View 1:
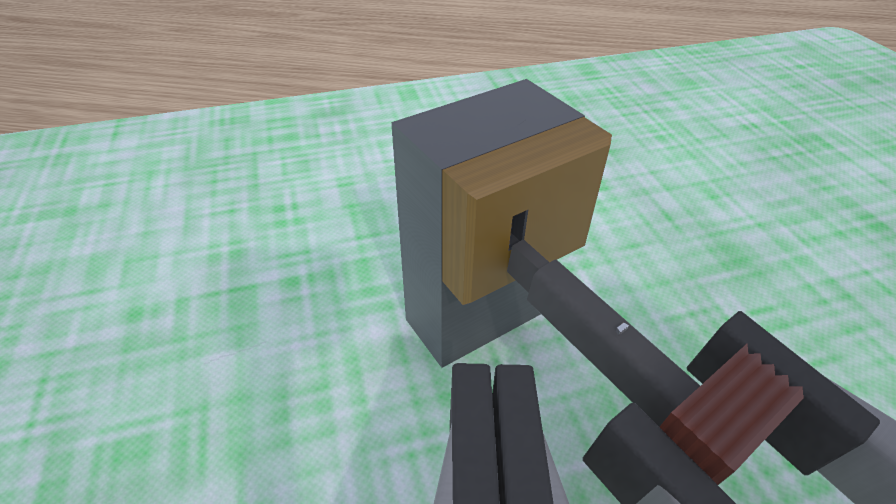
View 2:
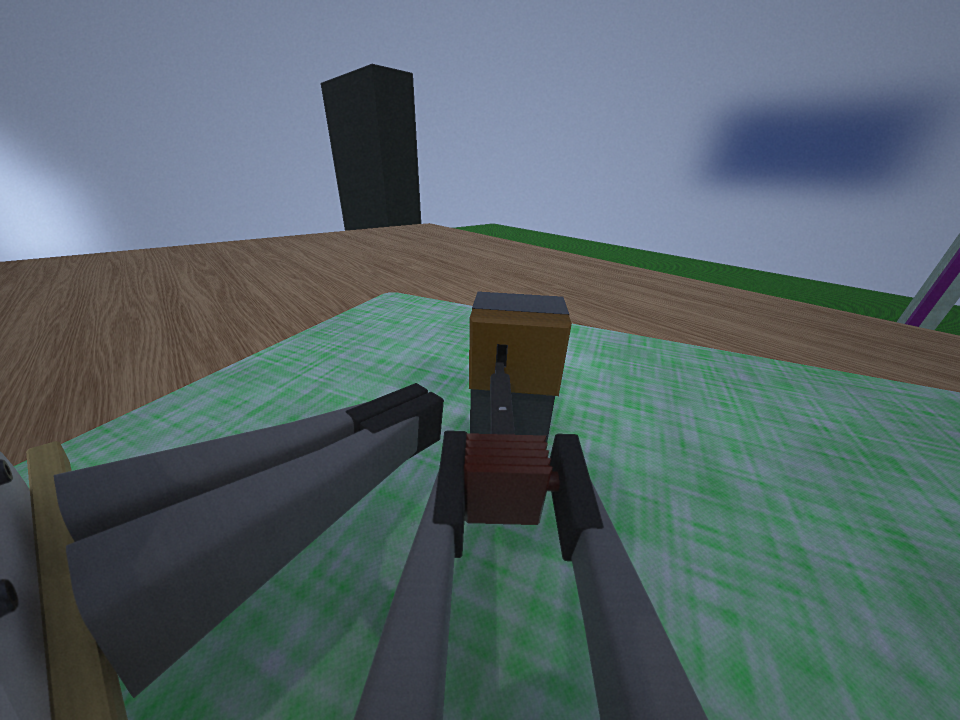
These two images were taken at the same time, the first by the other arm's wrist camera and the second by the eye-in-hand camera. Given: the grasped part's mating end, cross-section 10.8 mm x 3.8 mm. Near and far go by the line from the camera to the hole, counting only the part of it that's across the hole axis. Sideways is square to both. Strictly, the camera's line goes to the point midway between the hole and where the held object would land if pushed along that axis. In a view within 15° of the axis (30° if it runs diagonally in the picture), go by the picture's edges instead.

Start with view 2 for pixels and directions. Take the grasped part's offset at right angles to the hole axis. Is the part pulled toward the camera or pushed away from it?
pushed
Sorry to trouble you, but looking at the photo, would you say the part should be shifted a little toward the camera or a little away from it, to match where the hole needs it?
toward
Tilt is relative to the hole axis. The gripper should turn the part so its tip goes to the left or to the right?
So the tip goes to the right.
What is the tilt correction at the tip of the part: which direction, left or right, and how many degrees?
Right, 5°
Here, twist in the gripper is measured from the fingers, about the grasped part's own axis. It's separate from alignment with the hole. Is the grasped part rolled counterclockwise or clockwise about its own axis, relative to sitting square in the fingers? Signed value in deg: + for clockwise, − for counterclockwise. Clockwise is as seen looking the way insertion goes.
0
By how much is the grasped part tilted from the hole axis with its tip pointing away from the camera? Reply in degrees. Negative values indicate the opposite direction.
-5
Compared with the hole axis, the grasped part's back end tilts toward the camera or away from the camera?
Away
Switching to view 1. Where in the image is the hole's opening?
(518, 230)
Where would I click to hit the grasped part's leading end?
(514, 255)
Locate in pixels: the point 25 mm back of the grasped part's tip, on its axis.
(583, 319)
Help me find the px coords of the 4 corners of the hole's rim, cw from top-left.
(513, 217), (527, 211), (522, 243), (509, 249)
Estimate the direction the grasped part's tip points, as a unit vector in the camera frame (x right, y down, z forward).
[-0.60, -0.61, 0.51]
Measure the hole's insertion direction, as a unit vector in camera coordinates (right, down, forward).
[-0.54, -0.59, 0.61]
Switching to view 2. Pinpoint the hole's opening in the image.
(501, 355)
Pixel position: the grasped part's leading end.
(498, 371)
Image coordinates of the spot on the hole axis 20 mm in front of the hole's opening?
(499, 379)
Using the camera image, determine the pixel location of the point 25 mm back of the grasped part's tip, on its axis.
(500, 407)
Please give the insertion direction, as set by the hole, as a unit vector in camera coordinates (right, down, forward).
[0.10, -0.49, 0.86]
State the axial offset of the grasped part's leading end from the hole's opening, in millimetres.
0.7
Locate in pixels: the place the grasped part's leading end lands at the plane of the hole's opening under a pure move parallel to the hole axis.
(498, 370)
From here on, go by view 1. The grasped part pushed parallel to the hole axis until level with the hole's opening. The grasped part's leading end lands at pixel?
(513, 253)
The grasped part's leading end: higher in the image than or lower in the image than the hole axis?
Lower
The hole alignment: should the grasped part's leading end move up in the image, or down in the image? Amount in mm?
5.4 mm up
